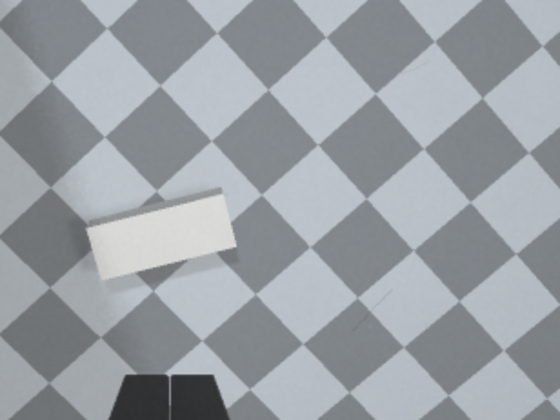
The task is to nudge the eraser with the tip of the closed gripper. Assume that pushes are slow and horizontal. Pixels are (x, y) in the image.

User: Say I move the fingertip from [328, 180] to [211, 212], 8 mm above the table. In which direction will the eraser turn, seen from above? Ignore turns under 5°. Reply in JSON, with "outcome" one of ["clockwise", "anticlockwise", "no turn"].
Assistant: {"outcome": "no turn"}
